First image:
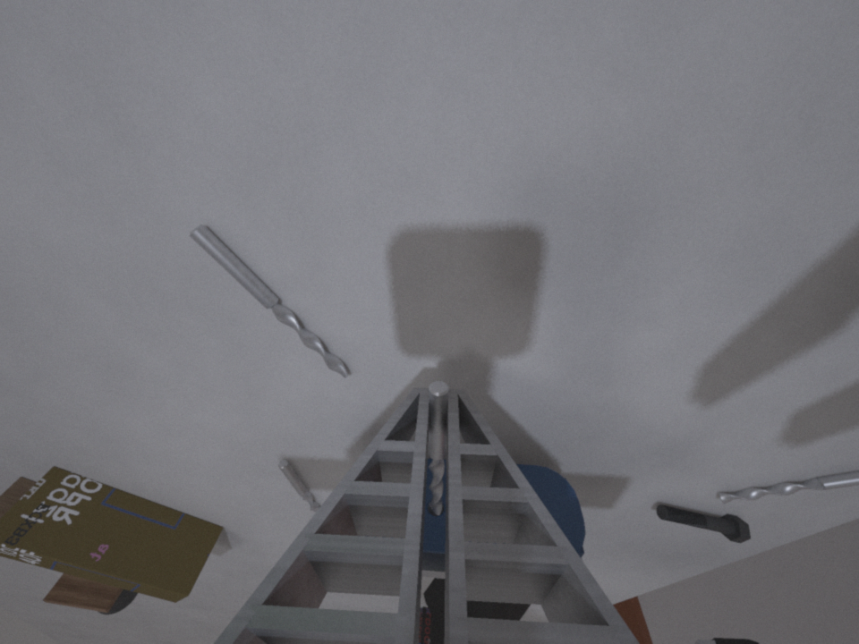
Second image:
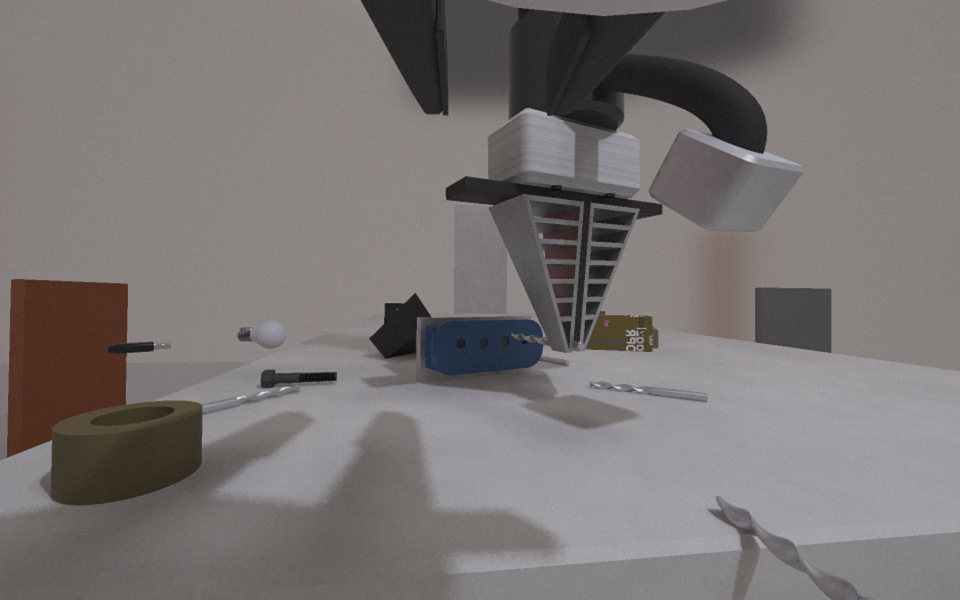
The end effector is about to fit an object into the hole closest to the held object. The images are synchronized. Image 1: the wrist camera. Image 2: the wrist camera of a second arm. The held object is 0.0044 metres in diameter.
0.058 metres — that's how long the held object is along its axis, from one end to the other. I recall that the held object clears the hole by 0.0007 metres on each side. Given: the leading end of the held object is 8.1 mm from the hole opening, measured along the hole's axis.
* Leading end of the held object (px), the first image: (435, 509)
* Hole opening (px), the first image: (435, 506)
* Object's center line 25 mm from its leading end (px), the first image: (436, 467)
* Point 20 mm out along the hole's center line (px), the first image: (435, 477)
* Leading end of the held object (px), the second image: (512, 335)
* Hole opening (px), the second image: (505, 341)
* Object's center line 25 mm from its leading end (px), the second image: (538, 339)
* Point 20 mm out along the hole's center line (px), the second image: (524, 344)
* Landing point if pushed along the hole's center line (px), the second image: (505, 334)
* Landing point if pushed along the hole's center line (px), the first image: (435, 520)
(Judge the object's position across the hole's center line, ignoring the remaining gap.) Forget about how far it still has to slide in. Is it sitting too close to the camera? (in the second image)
Yes
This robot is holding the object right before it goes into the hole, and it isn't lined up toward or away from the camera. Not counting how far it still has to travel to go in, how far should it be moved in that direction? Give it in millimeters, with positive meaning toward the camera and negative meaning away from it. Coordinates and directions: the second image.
-0.9 mm
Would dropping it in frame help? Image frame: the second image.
Yes
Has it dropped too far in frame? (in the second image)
No
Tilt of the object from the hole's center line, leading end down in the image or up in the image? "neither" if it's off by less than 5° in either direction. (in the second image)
neither
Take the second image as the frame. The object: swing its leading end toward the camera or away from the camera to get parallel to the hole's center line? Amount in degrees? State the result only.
1° toward
